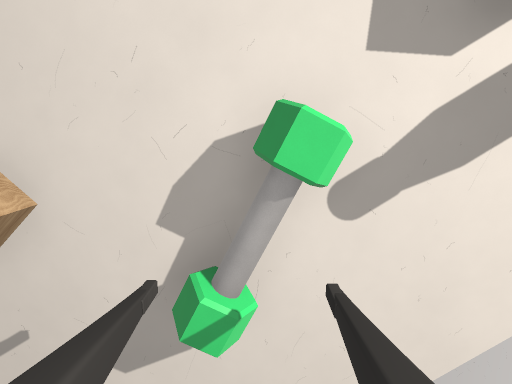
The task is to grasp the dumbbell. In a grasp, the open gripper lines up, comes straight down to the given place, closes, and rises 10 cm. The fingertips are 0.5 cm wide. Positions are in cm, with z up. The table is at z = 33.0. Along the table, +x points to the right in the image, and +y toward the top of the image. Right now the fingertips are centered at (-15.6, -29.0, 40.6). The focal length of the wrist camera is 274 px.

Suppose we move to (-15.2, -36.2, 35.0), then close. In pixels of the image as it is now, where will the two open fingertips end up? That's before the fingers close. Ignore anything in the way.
(195, 328) and (309, 330)

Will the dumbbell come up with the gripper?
No

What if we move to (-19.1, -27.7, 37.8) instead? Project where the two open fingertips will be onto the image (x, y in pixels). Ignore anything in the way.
(119, 244) and (262, 246)

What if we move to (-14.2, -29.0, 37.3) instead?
(197, 259) and (335, 261)

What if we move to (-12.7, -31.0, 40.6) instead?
(210, 318) and (374, 322)

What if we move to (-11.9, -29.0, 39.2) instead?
(227, 274) and (382, 276)
